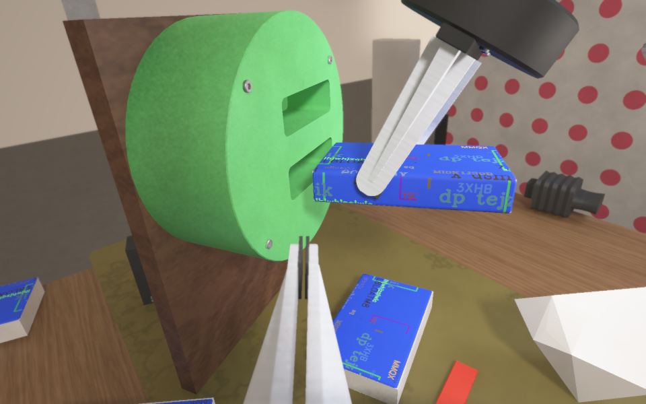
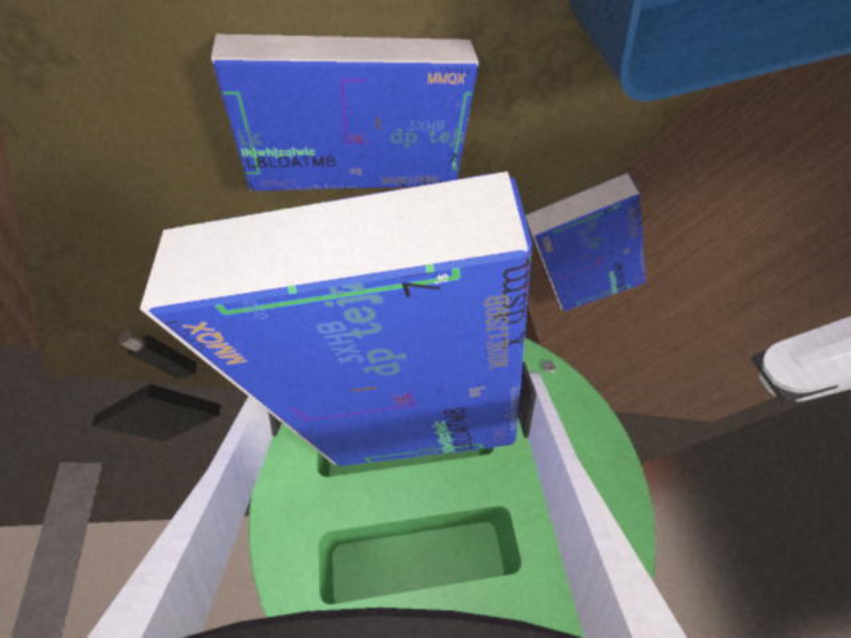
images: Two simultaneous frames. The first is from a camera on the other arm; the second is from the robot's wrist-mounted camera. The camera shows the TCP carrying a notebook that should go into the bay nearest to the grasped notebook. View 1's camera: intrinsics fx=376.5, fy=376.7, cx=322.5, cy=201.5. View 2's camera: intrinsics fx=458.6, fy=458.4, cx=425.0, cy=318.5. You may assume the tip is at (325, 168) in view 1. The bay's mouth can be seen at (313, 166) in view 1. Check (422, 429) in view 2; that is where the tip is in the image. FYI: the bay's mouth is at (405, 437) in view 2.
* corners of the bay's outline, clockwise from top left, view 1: (288, 169), (331, 135), (332, 163), (291, 202)
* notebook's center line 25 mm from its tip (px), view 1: (365, 170)
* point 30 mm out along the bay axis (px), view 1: (356, 170)
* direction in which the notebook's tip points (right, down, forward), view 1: [-0.97, -0.06, 0.23]
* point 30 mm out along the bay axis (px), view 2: (404, 407)
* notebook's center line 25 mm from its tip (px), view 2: (410, 404)
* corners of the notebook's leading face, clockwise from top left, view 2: (336, 416), (507, 394), (516, 442), (335, 464)
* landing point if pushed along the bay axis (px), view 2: (421, 439)
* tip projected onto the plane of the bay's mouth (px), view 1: (309, 167)
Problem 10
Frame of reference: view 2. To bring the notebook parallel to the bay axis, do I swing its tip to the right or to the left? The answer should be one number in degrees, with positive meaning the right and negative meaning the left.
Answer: -10
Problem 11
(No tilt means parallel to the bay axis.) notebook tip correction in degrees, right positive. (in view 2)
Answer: -10
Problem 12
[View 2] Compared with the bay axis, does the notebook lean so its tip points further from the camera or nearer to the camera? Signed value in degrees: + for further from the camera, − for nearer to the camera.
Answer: 2
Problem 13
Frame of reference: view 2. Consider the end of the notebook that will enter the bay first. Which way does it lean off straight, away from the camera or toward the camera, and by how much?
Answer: Away from the camera, 2°
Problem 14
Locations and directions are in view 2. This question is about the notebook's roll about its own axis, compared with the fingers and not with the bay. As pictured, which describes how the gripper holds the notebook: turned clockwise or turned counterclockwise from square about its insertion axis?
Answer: It's held turned counterclockwise from square.
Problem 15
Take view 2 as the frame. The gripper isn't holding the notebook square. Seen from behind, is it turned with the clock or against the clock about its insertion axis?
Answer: It's turned against the clock.
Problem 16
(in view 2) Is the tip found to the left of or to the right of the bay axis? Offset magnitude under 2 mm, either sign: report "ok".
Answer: right
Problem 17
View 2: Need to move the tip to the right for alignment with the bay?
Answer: no
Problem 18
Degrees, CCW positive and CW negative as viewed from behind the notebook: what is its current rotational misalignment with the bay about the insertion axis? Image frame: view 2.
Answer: -4°
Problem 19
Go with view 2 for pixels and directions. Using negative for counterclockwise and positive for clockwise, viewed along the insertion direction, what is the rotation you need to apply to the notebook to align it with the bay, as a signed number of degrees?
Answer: -4°
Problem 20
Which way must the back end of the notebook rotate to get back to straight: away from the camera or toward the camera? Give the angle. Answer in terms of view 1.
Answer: Toward the camera, 9°
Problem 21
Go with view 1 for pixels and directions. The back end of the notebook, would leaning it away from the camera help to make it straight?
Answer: No
